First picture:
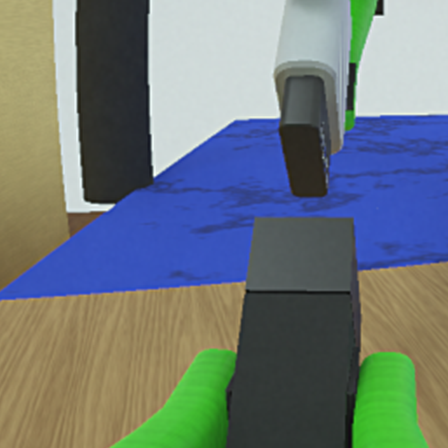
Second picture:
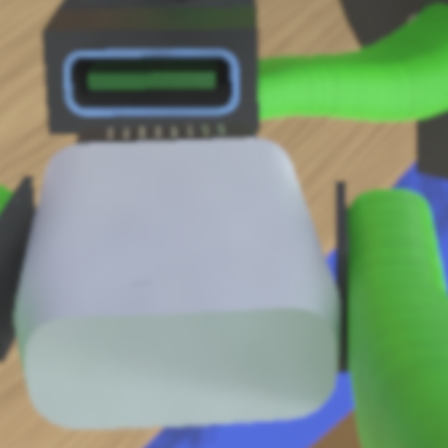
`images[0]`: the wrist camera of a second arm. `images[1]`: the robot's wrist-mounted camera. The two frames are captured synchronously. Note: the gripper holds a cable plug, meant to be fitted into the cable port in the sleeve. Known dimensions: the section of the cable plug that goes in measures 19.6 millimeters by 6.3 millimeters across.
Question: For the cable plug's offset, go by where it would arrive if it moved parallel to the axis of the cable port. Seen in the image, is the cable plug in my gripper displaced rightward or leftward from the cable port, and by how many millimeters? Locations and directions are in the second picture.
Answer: Rightward, 3.5 mm
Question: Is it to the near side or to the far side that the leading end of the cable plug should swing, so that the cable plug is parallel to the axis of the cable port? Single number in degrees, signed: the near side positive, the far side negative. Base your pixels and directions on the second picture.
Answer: 1.6
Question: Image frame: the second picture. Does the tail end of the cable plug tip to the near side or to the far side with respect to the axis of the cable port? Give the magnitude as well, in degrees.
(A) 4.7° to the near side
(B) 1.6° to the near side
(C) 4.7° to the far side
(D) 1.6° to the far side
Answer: B
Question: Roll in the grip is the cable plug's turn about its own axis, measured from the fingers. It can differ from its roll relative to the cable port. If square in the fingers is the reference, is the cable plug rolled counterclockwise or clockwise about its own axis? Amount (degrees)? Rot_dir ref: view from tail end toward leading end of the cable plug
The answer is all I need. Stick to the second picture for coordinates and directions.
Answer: 0.1° counterclockwise
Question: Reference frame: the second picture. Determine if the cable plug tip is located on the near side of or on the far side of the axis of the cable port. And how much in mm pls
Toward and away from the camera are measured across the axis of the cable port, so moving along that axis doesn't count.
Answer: 1.7 mm to the far side
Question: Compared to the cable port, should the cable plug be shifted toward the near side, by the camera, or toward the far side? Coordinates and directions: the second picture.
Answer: Toward the near side, 1.7 mm.
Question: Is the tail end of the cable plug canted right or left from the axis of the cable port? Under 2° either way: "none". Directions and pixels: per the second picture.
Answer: right
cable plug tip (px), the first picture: [304, 164]
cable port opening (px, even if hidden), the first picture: [312, 271]
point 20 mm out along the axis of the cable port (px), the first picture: [321, 168]
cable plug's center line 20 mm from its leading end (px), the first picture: [314, 73]
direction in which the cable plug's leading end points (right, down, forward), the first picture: [-0.01, 0.82, -0.57]
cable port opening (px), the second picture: [151, 82]
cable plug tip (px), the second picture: [166, 153]
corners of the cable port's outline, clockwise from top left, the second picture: [68, 56], [232, 54], [233, 108], [72, 109]
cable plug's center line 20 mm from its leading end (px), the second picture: [171, 226]
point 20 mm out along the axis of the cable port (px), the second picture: [137, 137]
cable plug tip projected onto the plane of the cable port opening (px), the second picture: [175, 101]
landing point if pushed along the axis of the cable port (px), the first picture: [294, 260]
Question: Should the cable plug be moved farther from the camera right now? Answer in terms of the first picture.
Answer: Yes
